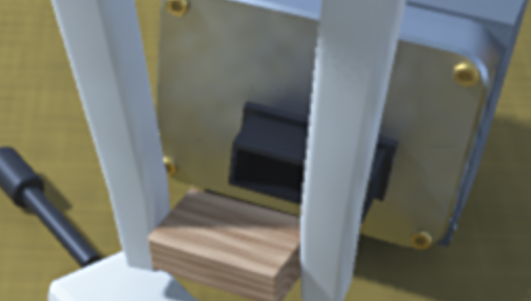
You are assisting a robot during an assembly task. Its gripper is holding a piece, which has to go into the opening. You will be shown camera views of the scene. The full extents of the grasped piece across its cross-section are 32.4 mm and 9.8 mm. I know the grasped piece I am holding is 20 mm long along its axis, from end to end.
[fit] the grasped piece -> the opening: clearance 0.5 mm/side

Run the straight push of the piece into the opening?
Not yet. Swing the piece's tail end 7° right and 5° toward the camera, pivoting on its leading end. Roll it 8° clockwise, as seen from its tail end. Move the piece 4.9 mm right and 7.0 mm away from the camera. Then guide it straight in.
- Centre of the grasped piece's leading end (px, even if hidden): (253, 219)
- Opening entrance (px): (297, 182)
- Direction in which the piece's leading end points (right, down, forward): [0.54, -0.64, 0.55]
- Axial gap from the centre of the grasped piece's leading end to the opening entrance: 27.9 mm
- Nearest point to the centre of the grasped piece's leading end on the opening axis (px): (260, 249)
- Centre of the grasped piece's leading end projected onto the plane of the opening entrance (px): (291, 153)
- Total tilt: 9°
